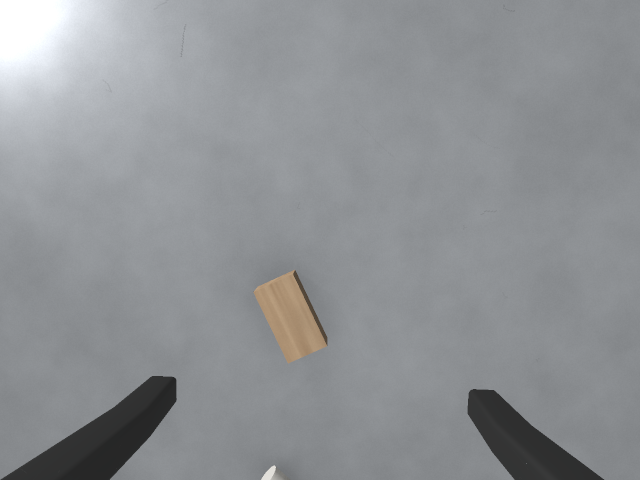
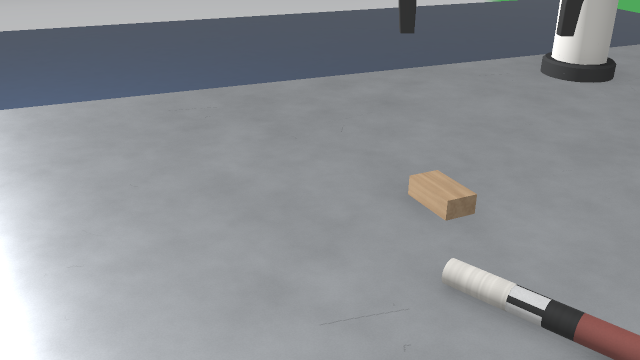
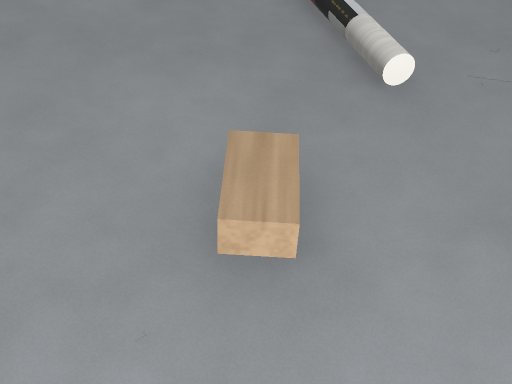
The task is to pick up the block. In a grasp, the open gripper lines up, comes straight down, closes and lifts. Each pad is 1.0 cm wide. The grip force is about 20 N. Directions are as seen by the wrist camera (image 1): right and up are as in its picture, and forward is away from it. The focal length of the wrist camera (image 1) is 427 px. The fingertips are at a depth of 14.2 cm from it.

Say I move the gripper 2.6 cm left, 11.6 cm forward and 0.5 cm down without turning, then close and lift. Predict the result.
It's held firmly, and lifts cleanly.

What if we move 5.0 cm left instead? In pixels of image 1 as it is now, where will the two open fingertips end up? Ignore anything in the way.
(28, 390) and (318, 402)

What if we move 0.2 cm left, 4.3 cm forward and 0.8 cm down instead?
(205, 374) and (428, 383)

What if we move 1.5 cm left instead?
(133, 390) and (423, 402)

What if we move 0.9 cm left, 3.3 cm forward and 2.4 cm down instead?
(181, 420) and (417, 430)
